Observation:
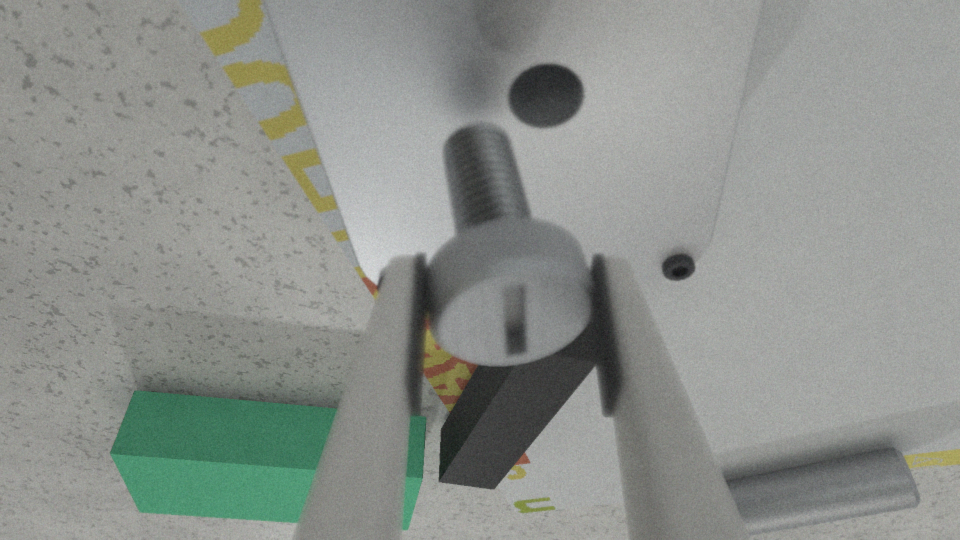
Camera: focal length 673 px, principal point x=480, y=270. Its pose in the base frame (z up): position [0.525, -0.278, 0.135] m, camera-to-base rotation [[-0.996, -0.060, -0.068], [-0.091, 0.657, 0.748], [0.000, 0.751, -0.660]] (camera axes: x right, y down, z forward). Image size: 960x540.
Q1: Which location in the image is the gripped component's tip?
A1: x=476, y=149
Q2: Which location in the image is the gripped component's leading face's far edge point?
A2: x=479, y=174
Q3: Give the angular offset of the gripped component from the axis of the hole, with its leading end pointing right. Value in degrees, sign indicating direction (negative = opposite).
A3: -8
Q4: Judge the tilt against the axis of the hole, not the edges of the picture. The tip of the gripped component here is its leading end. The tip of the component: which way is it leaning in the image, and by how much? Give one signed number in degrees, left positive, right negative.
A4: 8°
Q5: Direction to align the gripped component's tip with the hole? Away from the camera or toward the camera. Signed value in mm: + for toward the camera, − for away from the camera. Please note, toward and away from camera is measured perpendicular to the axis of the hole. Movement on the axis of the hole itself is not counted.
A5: 2.6
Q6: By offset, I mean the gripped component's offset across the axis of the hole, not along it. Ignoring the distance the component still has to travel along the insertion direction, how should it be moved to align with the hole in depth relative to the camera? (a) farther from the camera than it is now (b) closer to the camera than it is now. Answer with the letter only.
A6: b
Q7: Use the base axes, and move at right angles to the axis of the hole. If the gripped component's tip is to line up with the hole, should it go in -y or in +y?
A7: -y
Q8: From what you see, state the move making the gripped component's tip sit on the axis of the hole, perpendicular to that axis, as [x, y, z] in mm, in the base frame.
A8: [-9.6, -4.3, 0.0]
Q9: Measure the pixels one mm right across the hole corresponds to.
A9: 7.0
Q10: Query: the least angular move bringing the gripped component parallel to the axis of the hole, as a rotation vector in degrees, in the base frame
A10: [-1, 8, 0]
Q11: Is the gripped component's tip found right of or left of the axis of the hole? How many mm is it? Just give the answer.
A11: left, 10.2 mm
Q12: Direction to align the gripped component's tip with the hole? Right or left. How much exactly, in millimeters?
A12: right, 10.2 mm
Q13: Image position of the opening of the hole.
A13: x=546, y=97
